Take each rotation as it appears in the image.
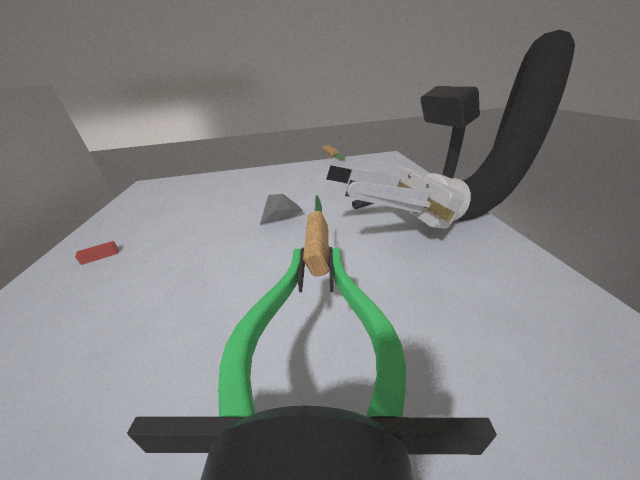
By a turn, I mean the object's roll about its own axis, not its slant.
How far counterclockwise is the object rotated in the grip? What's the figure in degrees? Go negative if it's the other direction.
21
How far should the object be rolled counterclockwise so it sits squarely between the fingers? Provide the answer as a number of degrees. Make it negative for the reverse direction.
-21
